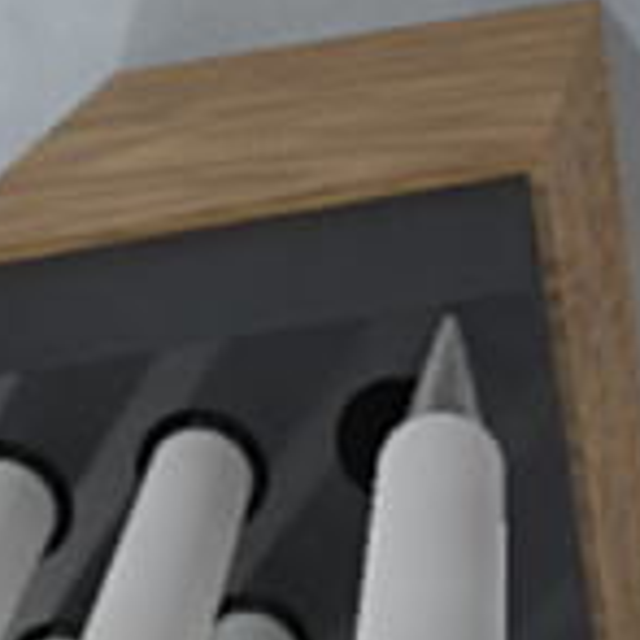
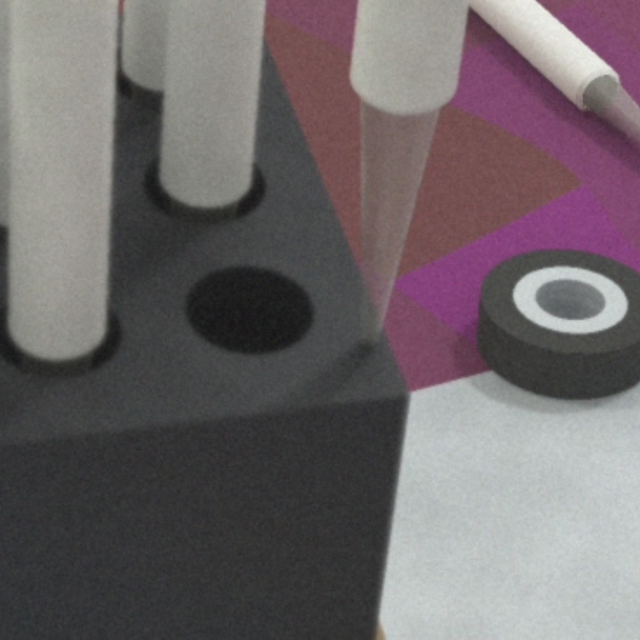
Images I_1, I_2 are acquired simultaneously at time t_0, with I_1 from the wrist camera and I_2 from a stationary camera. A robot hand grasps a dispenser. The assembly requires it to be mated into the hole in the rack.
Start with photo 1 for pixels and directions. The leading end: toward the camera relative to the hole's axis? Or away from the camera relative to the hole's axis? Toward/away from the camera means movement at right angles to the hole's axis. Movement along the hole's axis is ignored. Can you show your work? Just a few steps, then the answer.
Photo 1: leading end at (450, 323), hole at (402, 442)
Photo 2: leading end at (369, 339), hole at (249, 309)
Let g be the gap along the axis, d the offset away from photo 1's camera, and s the offset to the right in photo 1
s ≈ 3.7 mm
In photo 1 it looks -12.3 mm out along the axis: 0.39 g + 0.92 d - 0.02 s = -12.3
In photo 2 it looks -2.1 mm out along the axis: 0.73 g - 0.01 d - 0.68 s = -2.1
Solving: g = 0.4 mm, d = -13.5 mm
So: toward
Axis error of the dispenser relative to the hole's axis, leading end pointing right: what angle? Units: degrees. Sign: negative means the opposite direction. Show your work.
Leading end at (450, 323)
50 mm back along its center line: (437, 540)
If it were straight, that would be at (433, 540)
The difference has a component of 3.8 px right
At about 12.5 px/mm, that's 3.8 / 12.5 = 0.3 mm
Its rear end leans asin(0.3 / 50) = 0° that way
So: 0
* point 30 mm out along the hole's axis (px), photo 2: (267, 101)
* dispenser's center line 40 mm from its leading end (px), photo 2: (406, 55)
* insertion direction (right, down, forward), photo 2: [0.01, 0.77, 0.64]
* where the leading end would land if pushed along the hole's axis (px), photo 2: (369, 342)
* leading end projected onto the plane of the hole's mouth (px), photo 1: (450, 322)
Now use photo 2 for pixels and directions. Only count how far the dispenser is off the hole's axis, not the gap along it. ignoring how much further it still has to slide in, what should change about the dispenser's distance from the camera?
make it farther
